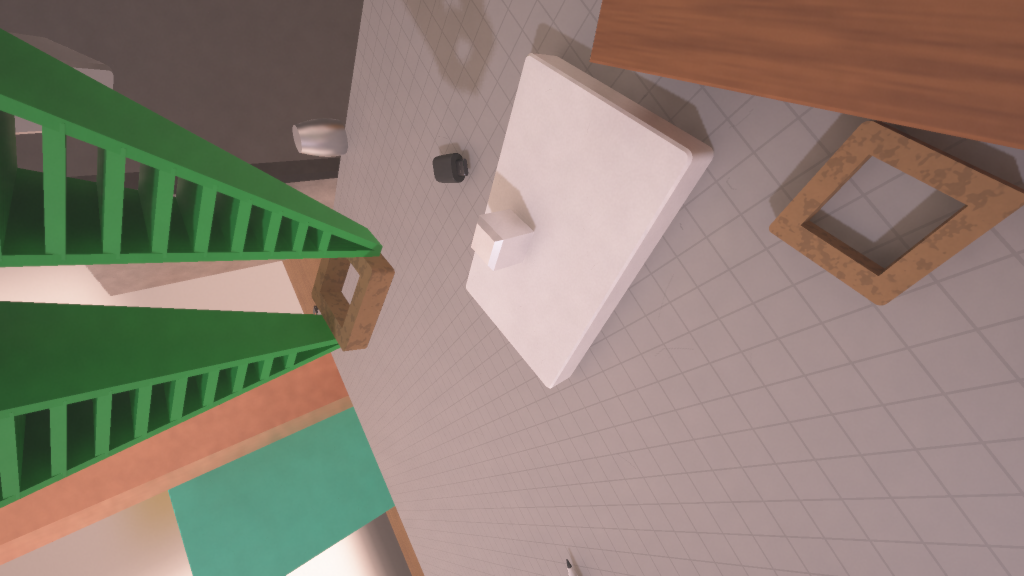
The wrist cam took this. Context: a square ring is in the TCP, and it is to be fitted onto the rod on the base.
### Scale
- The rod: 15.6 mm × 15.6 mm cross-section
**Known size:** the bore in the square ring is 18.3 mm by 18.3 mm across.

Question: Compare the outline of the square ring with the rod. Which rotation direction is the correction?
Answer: Clockwise

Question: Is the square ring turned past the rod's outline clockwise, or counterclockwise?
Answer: counterclockwise

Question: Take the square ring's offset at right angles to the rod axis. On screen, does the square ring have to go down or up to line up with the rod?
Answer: Up

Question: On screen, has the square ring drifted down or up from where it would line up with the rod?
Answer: Down

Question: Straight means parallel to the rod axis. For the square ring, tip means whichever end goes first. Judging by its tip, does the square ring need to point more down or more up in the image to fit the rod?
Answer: up

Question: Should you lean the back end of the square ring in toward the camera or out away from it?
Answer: away

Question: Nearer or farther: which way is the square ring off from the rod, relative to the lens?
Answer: Nearer

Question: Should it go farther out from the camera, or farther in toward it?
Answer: Farther out from the camera, 2.1 mm.

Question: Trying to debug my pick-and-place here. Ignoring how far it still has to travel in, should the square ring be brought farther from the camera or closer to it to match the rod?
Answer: Farther
